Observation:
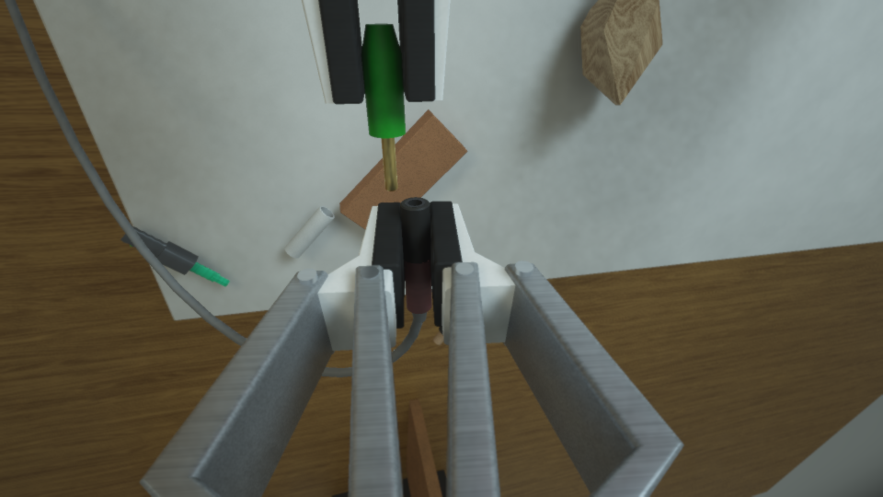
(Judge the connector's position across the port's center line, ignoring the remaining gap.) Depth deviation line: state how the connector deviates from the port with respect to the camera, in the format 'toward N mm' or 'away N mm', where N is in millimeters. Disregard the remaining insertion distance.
away 9.8 mm
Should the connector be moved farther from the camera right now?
No
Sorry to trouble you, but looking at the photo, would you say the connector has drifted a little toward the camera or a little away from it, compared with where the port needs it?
away
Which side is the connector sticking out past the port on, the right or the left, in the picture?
left
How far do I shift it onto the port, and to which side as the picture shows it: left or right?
6.9 mm to the right
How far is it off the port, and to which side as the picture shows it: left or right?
6.9 mm to the left
